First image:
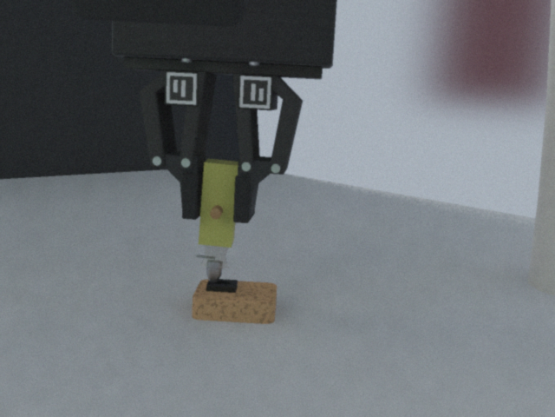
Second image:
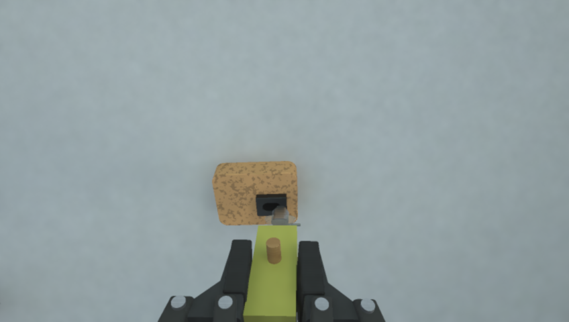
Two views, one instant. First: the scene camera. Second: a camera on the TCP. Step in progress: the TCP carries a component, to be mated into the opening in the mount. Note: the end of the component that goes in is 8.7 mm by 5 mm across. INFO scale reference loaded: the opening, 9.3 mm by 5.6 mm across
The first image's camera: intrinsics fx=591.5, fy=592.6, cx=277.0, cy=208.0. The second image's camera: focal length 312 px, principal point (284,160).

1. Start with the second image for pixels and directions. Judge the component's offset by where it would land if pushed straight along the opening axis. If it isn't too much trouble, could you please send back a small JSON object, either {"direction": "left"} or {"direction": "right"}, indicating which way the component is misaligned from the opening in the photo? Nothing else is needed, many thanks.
{"direction": "right"}

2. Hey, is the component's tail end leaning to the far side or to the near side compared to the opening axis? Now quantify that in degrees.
1 degree to the near side

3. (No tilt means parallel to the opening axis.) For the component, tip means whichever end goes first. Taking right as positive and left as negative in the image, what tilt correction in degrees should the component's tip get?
-3°

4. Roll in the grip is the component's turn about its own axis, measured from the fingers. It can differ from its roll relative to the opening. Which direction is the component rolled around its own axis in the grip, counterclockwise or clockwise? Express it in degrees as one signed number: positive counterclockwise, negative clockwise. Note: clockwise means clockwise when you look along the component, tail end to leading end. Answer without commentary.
4

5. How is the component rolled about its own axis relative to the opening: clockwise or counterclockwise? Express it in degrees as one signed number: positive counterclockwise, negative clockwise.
1

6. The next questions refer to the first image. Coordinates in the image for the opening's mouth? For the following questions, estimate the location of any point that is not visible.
(222,282)

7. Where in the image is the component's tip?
(213,281)

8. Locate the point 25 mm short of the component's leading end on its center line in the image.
(216,237)

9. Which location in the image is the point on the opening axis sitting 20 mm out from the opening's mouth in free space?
(223,247)

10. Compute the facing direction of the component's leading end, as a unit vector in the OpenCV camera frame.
[-0.10, 0.97, 0.21]

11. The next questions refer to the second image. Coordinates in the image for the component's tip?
(280,207)

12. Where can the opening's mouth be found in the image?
(271,207)

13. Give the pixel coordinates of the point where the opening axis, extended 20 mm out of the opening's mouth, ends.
(270,234)

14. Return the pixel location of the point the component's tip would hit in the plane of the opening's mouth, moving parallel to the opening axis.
(280,207)

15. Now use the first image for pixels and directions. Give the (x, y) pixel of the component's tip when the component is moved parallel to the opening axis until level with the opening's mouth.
(213,281)

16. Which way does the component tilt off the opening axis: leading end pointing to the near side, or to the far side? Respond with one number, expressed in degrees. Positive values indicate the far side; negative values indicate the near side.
1
